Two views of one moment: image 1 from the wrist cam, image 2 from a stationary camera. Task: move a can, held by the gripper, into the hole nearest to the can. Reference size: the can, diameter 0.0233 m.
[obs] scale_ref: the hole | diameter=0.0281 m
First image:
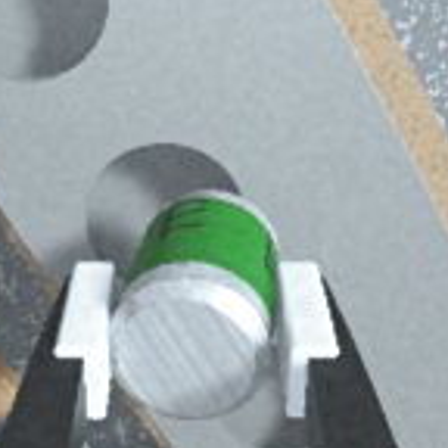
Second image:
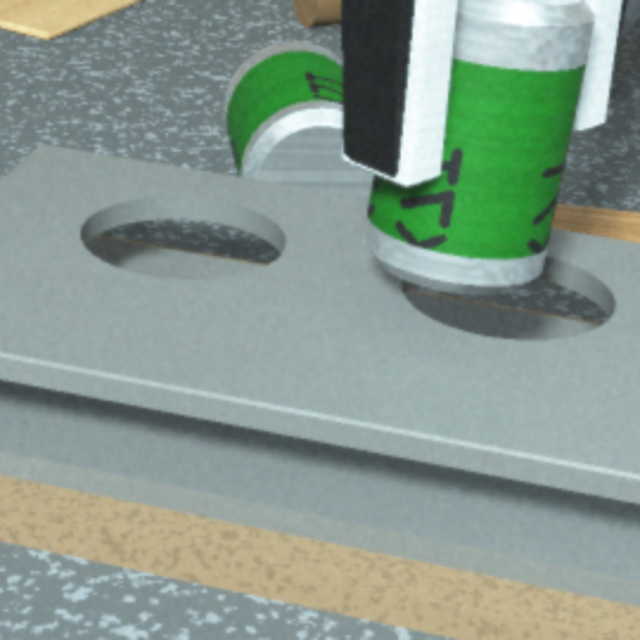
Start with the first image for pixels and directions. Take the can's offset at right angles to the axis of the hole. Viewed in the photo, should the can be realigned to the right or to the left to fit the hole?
Left

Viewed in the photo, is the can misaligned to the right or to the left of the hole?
Right

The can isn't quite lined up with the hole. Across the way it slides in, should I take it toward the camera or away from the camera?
toward

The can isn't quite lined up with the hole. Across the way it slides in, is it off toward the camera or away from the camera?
away

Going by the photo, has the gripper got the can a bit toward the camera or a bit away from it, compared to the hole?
A bit away from the camera, 3.4 mm.

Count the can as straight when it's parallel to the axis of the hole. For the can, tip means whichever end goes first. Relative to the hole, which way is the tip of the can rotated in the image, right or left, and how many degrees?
Right, 7 degrees

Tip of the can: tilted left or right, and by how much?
Right by 7°
